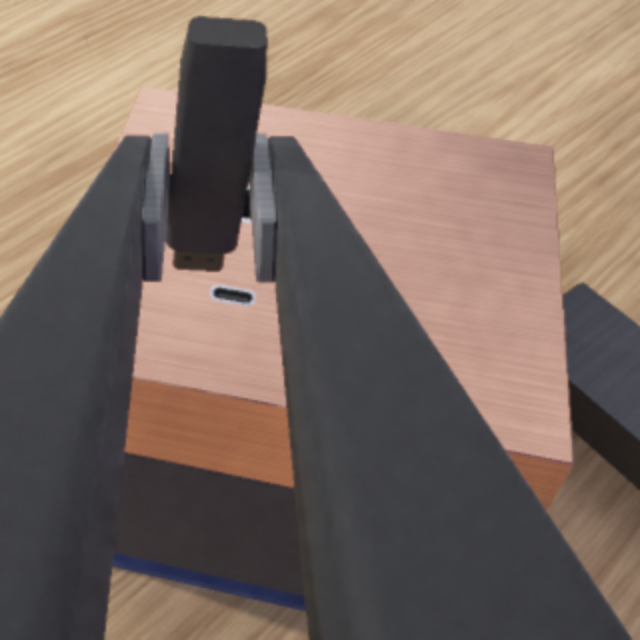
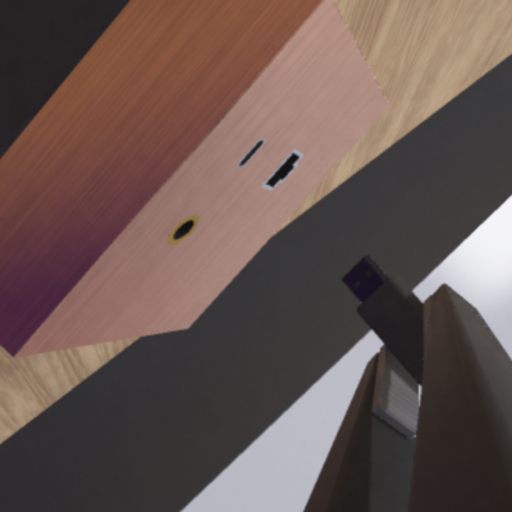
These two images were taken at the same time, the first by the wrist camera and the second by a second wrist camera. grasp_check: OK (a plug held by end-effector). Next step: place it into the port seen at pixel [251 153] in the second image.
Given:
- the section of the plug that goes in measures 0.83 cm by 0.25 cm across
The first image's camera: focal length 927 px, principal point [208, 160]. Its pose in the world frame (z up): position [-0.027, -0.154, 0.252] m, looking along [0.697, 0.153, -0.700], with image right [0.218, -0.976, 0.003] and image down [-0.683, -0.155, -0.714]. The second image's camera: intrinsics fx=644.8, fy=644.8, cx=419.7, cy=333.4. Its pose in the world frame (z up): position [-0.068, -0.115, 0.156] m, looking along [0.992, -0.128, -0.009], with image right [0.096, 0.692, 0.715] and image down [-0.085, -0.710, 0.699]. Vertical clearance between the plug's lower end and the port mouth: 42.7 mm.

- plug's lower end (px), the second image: [354, 266]
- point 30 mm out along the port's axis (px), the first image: [236, 199]
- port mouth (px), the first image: [232, 295]
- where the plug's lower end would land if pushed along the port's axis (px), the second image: [208, 123]

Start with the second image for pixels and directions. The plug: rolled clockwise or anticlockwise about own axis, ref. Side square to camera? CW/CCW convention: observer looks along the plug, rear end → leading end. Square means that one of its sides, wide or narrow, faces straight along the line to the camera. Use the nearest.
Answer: anticlockwise

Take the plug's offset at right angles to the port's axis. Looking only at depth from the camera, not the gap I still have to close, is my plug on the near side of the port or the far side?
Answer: It's on the near side.

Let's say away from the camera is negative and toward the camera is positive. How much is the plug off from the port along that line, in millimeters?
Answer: +27.4 mm
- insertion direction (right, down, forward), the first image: [0.00, 0.71, 0.70]
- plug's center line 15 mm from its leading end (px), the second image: [401, 321]
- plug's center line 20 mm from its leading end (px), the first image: [208, 181]
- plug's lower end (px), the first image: [197, 265]

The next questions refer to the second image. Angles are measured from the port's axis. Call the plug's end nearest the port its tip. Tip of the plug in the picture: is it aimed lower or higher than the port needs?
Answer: higher

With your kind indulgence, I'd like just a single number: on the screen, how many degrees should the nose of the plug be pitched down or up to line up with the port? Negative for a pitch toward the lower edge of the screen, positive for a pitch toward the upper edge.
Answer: -5°
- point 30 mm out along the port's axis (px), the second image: [336, 236]
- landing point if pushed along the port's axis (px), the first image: [198, 405]
